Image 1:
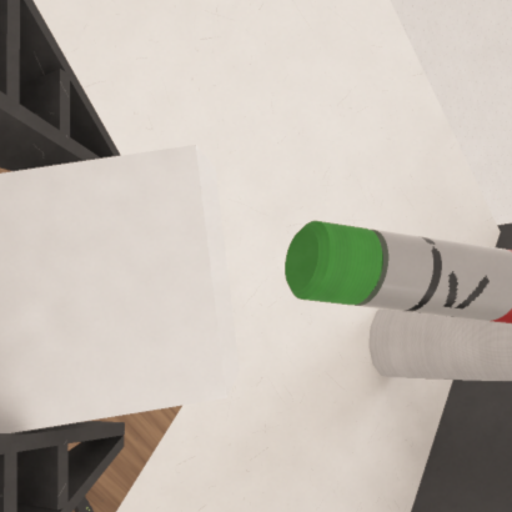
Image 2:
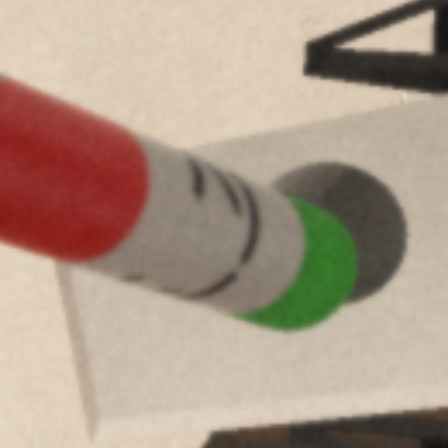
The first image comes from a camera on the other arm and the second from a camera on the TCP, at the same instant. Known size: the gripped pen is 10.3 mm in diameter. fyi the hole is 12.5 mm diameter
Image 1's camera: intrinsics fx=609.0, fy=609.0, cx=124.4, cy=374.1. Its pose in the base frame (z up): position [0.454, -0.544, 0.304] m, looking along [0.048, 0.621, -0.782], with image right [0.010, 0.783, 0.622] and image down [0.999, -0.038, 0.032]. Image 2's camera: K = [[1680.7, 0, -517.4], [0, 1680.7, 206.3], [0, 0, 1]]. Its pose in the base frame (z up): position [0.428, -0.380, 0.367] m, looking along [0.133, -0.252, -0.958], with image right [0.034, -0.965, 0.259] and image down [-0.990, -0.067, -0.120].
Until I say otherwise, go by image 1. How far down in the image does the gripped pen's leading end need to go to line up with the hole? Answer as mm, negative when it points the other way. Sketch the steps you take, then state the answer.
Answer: Leading end at [300, 259], hole at [203, 293]
Gap along the axis ≈ 13.2 mm
Pushed straight in, it lands at [201, 275]
Its miss has a component of 18.5 px up in the image
Scale that way ≈ 7.72 px/mm
Offset = 18.5 / 7.72 = 2.4 mm
So: 2.4
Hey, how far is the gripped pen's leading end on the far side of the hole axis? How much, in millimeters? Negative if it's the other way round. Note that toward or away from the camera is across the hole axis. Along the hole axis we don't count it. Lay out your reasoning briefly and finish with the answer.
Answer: Image 1: leading end at [300, 259], hole at [203, 293]
Image 2: leading end at [296, 269], hole at [326, 234]
Let g be the gap along the axis, d the offset away from image 1's camera, and s the offset downward in image 1
s ≈ -2.4 mm
In image 1 it looks 13.1 mm out along the axis: 0.98 g - 0.18 d = 13.1
In image 2 it looks 2.6 mm out along the axis: 0.21 g + 0.98 d - 0.04 s = 2.6
Solving: g = 13.3 mm, d = -0.3 mm
So: -0.3
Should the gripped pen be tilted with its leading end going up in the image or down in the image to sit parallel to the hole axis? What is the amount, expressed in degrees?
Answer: Down, 14 degrees
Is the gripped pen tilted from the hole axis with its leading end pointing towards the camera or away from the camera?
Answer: Towards
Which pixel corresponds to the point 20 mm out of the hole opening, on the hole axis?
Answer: [352, 270]
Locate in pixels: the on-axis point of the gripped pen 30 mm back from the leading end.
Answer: [487, 284]
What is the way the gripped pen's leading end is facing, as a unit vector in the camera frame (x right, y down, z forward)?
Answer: [-0.96, -0.07, -0.26]
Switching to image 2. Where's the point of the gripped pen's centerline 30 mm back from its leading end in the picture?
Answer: [86, 191]
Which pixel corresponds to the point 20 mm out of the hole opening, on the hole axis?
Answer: [264, 243]
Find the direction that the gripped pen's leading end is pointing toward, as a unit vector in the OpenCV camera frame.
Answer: [0.77, 0.20, 0.60]
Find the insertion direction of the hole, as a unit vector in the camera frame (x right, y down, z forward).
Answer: [0.63, -0.02, 0.78]
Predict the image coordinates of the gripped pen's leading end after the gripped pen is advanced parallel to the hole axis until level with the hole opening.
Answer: [334, 261]
